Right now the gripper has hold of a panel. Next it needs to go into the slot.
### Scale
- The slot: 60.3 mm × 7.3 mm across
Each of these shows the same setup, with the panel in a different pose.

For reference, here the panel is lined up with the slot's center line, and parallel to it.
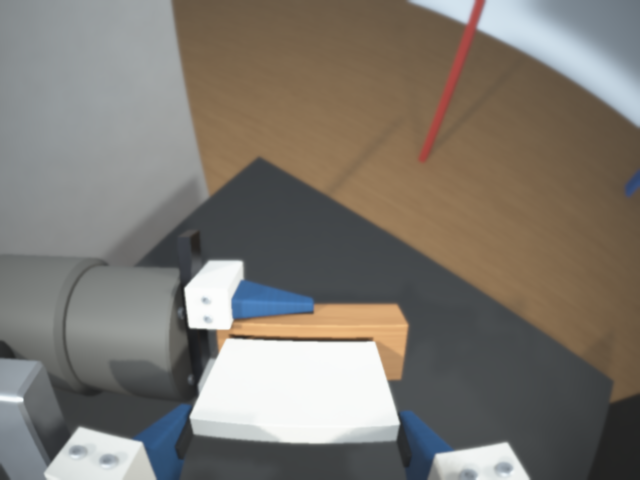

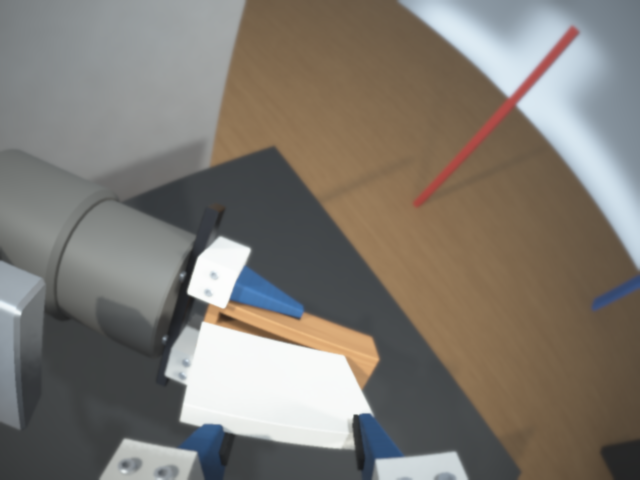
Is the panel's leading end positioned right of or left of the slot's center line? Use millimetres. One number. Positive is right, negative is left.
-2.6
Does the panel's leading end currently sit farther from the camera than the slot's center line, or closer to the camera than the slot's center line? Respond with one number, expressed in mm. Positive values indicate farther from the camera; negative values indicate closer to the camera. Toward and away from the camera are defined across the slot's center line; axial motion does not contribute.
-4.5
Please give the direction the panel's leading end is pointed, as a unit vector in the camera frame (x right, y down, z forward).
[-0.19, -0.23, 0.95]

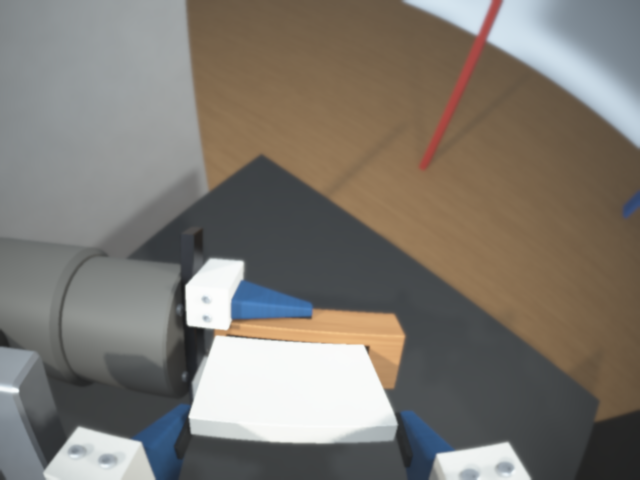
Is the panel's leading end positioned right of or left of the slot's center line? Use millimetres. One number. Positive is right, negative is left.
-2.9
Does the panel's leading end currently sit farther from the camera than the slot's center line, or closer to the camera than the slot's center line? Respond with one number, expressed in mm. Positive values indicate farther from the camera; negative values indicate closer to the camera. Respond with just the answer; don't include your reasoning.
-1.6
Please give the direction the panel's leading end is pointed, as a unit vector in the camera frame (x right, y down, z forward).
[-0.10, -0.22, 0.97]

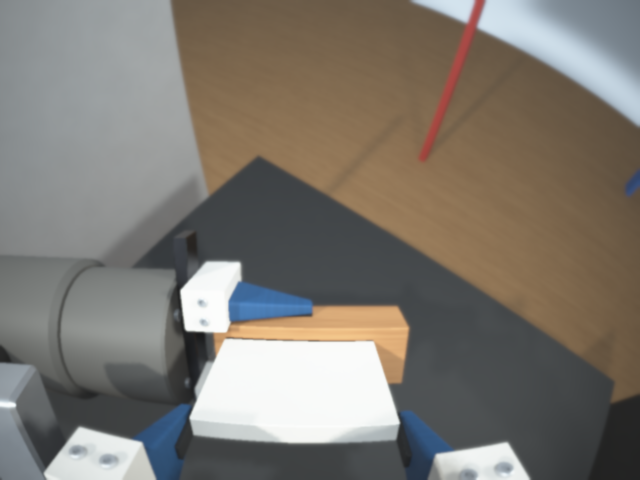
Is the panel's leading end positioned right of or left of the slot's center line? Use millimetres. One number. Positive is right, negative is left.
0.0
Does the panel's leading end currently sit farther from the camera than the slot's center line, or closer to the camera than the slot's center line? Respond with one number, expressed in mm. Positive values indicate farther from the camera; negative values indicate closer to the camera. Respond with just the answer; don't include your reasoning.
0.1
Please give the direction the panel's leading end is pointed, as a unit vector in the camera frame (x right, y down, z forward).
[-0.02, -0.22, 0.98]

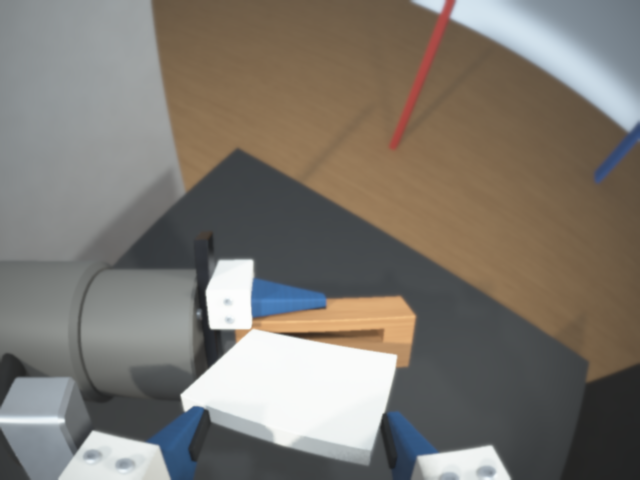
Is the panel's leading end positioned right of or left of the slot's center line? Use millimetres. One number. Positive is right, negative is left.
0.6
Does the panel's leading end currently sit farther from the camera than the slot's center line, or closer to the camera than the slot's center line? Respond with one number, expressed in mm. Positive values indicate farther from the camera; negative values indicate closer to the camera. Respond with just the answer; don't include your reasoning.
-2.9
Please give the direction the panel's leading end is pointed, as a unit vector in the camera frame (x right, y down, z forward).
[0.31, -0.22, 0.92]

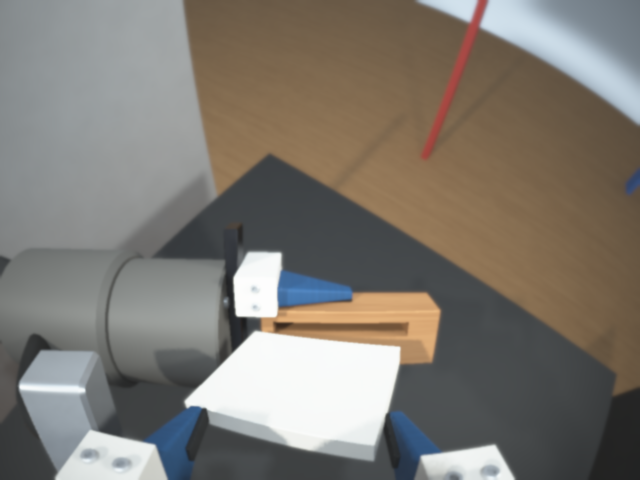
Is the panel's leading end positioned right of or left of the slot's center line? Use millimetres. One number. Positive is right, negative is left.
-8.1
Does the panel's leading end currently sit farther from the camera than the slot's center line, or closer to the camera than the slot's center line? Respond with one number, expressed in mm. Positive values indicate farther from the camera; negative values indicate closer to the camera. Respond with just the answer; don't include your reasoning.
-1.8
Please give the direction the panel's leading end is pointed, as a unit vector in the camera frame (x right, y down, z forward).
[0.32, -0.25, 0.91]
